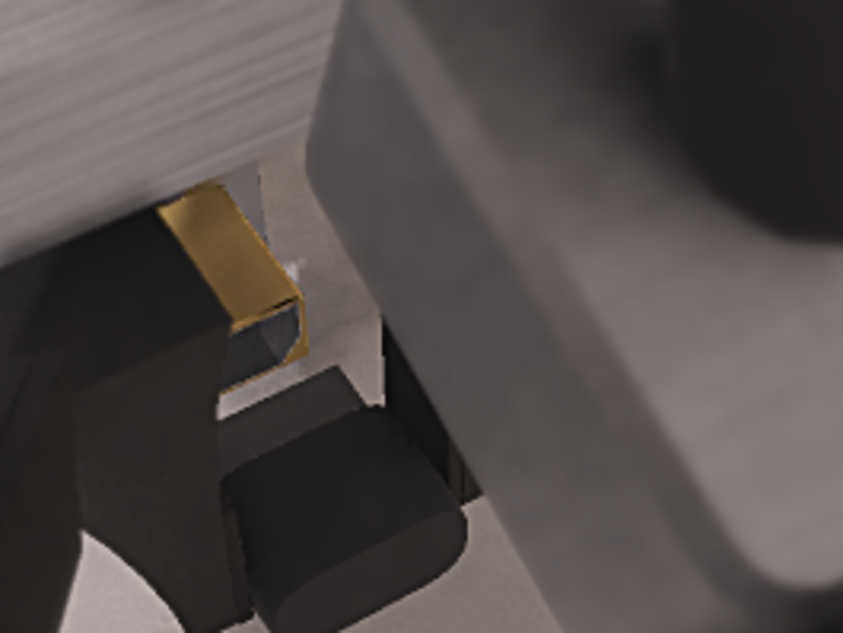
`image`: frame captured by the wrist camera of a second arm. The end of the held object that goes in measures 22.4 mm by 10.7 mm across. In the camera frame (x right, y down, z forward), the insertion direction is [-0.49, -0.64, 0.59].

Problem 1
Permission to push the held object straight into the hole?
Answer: Yes. It's lined up and straight, so slide it straight in.
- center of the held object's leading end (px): (267, 421)
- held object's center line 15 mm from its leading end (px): (320, 501)
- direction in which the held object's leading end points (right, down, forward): [-0.49, -0.64, 0.59]
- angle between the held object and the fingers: 90°
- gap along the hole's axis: 11.7 mm
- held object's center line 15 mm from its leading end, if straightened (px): (320, 501)
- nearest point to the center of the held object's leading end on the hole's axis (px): (266, 420)
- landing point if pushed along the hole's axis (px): (228, 363)
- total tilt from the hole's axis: 0°
